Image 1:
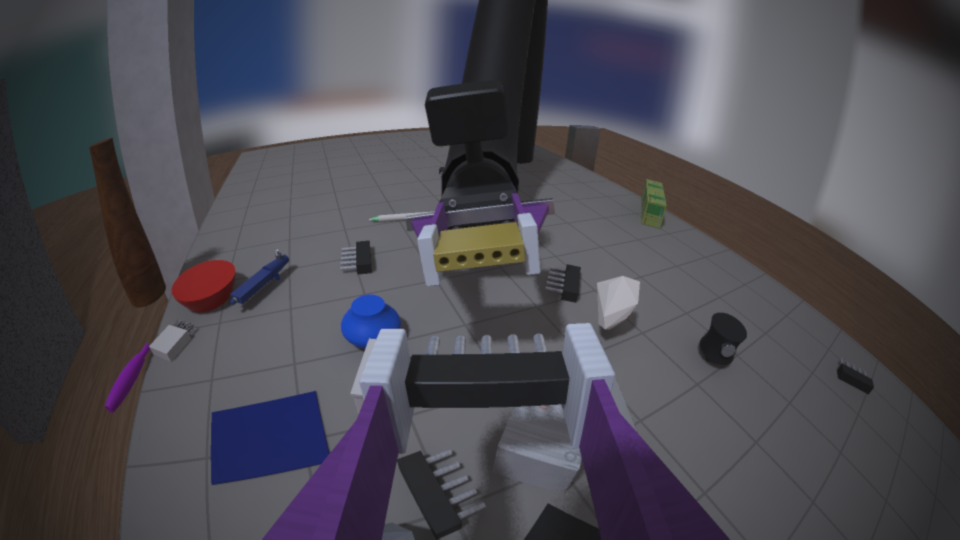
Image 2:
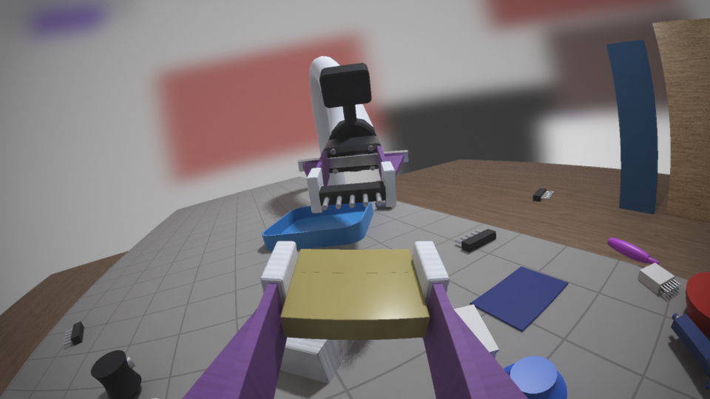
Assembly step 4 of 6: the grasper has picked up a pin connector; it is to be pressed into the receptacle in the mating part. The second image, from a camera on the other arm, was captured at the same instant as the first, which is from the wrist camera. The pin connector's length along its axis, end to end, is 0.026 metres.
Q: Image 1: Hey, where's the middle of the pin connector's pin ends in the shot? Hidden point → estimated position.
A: [486, 339]
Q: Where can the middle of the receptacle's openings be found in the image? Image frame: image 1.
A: [479, 258]
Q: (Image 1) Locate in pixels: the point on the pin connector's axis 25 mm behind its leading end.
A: [487, 393]
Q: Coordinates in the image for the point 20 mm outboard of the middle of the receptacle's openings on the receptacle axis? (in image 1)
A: [479, 276]
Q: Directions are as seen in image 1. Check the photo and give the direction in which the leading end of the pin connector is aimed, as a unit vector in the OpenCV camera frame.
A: [0.01, -0.39, 0.92]
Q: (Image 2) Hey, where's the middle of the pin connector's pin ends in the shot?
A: [351, 205]
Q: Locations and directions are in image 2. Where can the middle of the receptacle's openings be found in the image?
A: [355, 258]
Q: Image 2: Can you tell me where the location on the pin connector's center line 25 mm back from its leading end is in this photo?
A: [352, 190]
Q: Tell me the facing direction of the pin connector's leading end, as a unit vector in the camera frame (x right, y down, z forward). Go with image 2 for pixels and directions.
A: [-0.01, 0.38, -0.92]
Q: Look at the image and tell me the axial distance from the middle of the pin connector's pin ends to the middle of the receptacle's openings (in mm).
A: 59.5 mm
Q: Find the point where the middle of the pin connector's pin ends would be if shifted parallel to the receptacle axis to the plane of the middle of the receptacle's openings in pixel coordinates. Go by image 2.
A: [350, 267]
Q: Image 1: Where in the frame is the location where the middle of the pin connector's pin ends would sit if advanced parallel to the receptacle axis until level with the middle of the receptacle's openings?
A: [484, 266]
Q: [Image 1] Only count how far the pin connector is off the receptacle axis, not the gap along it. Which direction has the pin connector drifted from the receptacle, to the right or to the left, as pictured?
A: It has drifted to the right.
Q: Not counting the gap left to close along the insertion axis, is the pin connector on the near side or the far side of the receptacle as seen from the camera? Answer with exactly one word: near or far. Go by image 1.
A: far
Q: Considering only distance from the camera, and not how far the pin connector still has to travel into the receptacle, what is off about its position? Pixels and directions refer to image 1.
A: It is too far from the camera
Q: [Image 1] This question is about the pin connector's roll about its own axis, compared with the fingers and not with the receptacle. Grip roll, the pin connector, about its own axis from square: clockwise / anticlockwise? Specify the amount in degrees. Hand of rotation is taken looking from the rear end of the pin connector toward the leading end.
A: 0°
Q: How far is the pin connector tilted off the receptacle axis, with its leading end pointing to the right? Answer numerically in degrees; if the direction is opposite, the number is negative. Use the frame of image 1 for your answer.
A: 1
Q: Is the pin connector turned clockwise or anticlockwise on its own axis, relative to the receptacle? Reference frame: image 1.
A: clockwise
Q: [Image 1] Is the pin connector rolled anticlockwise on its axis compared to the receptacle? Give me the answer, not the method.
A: no
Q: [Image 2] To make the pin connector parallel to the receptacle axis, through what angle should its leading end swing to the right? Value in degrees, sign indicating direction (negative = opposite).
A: 1
